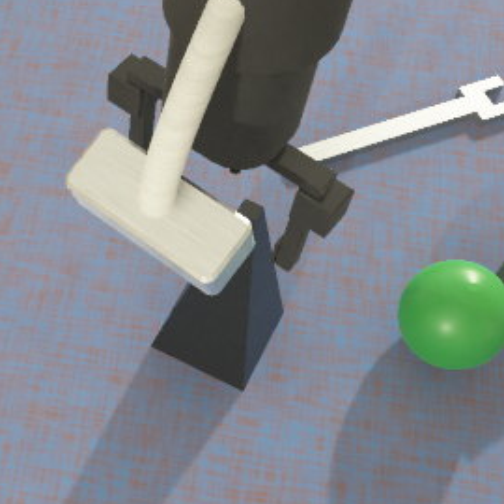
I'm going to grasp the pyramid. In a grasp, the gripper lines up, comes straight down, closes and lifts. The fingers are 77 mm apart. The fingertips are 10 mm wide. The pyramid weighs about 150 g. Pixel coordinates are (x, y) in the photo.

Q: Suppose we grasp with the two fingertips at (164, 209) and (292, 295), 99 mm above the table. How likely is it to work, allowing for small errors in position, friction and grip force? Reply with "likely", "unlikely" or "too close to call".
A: too close to call
